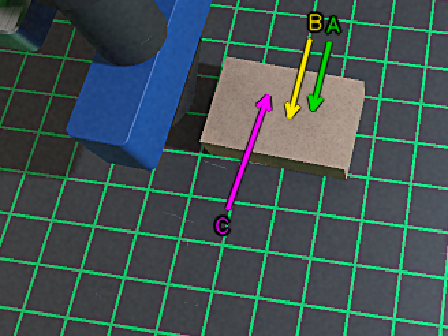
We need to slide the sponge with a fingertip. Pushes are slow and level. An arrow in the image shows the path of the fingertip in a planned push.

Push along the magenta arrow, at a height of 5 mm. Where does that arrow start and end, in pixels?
From [228, 208] to [267, 97]

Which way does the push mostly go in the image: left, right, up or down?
up

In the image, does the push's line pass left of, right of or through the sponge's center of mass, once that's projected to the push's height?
Left of it

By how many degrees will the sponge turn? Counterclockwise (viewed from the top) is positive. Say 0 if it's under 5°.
-42
